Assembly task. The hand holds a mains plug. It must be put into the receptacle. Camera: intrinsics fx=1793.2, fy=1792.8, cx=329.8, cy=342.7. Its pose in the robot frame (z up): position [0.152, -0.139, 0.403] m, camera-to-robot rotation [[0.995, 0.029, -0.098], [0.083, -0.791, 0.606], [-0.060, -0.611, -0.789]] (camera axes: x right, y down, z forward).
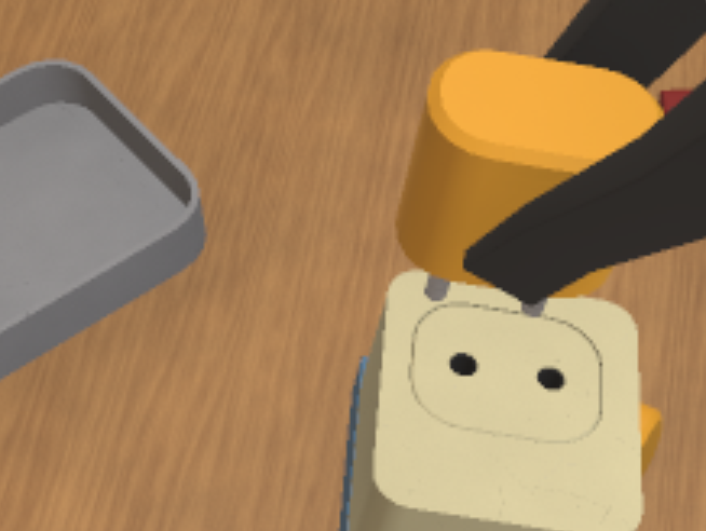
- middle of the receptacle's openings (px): (507,371)
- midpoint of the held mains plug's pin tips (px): (483,301)
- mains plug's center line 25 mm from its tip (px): (510,222)
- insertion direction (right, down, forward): [-0.16, 0.59, 0.79]
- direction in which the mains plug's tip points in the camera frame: [-0.13, 0.56, 0.82]
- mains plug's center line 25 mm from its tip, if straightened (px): (513,218)
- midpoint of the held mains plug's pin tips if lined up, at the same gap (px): (546,276)
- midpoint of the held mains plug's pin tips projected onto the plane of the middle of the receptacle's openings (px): (448,397)

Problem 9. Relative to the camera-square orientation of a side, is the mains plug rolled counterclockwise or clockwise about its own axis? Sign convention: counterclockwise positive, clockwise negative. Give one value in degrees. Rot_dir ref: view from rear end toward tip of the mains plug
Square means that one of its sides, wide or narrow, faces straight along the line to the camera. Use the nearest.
11.7

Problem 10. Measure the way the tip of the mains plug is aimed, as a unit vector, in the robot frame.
[-0.19, 0.04, -0.98]

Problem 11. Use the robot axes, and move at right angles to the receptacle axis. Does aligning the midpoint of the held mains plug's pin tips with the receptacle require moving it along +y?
yes

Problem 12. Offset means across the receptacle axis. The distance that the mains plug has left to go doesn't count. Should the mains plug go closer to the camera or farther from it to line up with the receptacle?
Farther

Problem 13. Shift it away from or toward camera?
Away

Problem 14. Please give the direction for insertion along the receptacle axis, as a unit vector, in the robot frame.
[-0.22, 0.00, -0.98]

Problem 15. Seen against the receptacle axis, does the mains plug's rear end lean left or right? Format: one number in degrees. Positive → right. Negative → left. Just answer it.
-0.8

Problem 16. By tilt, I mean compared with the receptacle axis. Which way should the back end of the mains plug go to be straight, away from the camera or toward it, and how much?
Away from the camera, 2.9 degrees.

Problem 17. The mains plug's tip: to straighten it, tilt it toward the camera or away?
Toward, by 2.9°.

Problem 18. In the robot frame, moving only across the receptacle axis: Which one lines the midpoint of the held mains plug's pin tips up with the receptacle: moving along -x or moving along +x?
+x
